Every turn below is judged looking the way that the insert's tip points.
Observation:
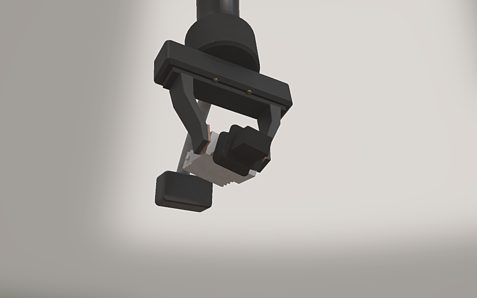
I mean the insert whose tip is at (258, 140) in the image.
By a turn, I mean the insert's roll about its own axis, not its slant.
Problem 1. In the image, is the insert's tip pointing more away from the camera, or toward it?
Toward

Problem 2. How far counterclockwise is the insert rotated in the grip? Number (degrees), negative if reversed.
+9
